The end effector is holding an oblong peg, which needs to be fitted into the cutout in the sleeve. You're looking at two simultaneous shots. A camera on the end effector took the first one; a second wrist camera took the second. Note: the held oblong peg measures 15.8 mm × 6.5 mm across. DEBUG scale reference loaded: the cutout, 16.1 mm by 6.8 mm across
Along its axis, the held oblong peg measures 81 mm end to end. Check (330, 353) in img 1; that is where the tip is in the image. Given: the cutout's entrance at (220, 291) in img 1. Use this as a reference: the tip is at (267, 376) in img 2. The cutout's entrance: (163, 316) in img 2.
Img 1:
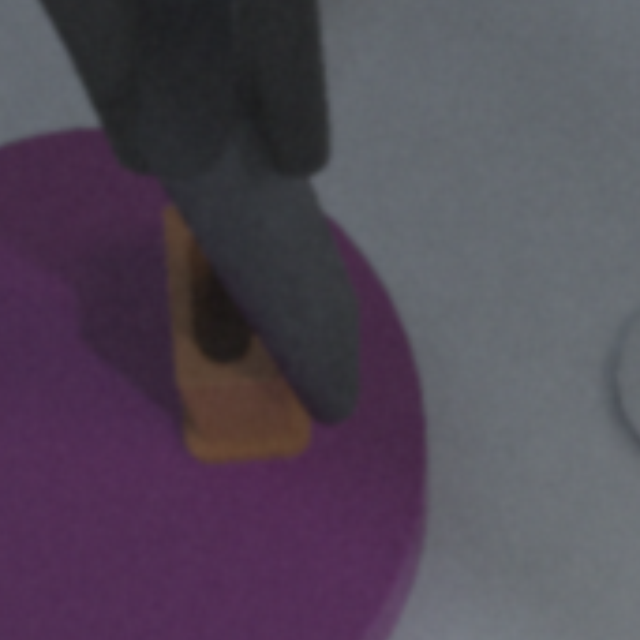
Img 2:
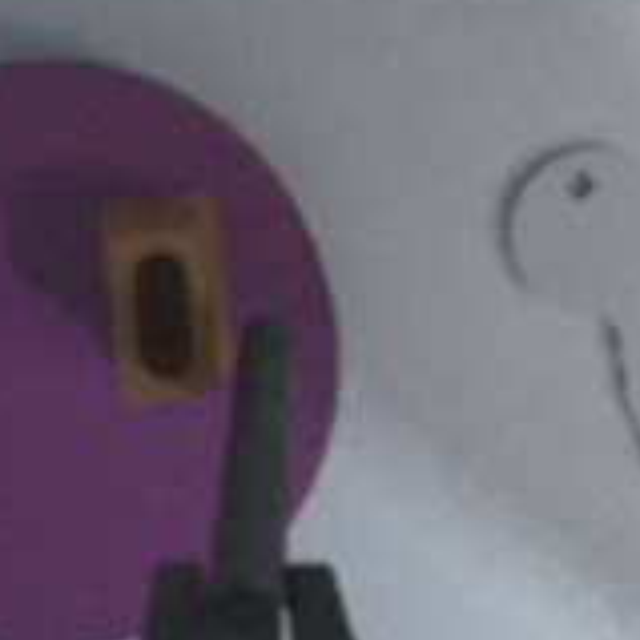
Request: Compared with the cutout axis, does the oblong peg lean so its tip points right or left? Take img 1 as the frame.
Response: Right

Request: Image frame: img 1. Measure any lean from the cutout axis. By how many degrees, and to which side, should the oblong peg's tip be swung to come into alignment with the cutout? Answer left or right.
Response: 4.7 degrees, left

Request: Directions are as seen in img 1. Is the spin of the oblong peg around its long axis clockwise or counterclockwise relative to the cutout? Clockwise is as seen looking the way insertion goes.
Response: Clockwise

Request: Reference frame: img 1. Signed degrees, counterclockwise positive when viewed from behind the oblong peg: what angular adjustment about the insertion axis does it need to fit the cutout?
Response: +5.9

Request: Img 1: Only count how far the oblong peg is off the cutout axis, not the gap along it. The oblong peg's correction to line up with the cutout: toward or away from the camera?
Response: Away

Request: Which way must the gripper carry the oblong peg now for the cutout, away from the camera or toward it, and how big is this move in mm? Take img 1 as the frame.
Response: Away from the camera, 10.5 mm.

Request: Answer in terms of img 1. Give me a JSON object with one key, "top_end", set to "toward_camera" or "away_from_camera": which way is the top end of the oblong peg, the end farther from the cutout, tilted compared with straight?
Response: {"top_end": "toward_camera"}

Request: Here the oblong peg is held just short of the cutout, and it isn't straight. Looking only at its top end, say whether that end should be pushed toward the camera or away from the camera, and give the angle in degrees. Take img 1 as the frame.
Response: Away from the camera, 5.2°
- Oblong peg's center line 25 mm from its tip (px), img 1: (298, 290)
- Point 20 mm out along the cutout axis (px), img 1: (195, 214)
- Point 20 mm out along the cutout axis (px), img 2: (159, 346)
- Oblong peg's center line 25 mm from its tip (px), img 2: (260, 445)
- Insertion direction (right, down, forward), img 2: [0.00, -0.19, 0.98]
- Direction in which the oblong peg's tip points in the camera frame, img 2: [0.05, -0.29, 0.95]
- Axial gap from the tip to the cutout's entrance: 1.1 mm
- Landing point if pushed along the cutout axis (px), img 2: (266, 374)
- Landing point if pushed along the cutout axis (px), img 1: (330, 356)
